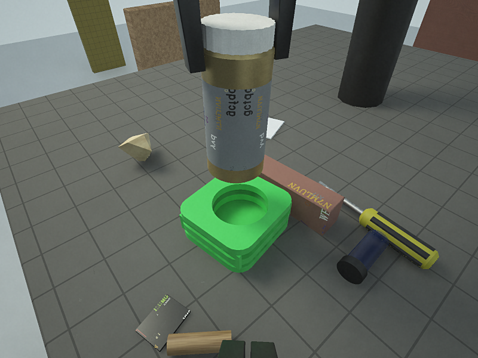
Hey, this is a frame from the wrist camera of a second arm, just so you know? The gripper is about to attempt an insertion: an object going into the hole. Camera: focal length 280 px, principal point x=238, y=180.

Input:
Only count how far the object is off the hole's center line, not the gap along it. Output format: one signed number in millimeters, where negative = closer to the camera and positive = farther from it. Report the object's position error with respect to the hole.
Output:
3.6

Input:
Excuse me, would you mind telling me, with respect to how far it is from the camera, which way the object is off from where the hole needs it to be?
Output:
Too far from the camera
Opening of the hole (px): x=240, y=203
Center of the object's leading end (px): x=235, y=166
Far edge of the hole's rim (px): x=239, y=183
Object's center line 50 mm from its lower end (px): x=236, y=109
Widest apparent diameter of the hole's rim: 57 px
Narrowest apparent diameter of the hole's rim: 41 px
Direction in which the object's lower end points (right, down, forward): [-0.02, 0.75, 0.66]
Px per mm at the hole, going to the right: 1.1
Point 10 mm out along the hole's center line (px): x=240, y=195
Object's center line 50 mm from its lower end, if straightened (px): x=234, y=110
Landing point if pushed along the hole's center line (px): x=236, y=200
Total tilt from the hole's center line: 2°
